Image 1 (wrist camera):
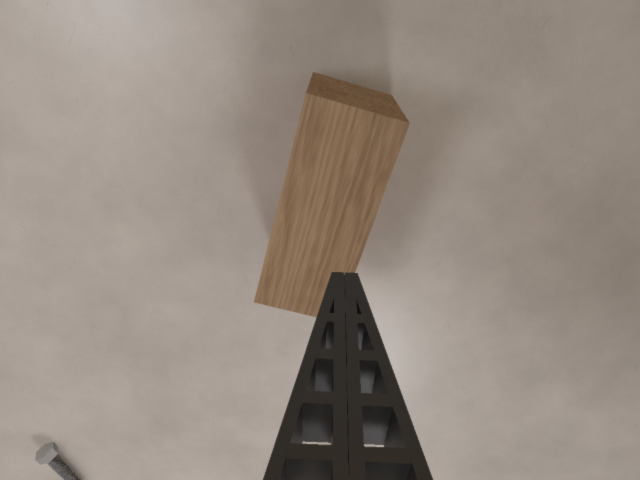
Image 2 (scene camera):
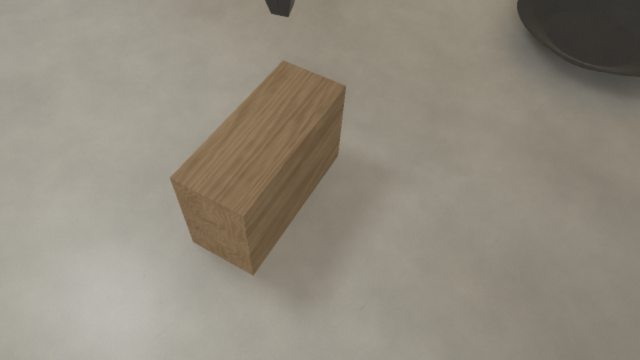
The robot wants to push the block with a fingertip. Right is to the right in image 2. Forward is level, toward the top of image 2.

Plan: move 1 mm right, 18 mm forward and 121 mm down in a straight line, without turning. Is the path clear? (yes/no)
no
